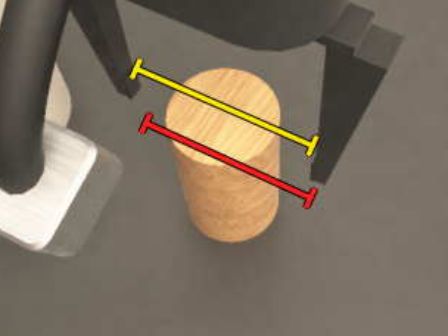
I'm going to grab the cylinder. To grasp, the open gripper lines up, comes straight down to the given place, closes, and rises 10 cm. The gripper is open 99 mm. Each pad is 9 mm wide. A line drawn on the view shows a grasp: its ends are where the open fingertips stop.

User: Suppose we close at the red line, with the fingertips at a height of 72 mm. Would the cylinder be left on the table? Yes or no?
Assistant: No
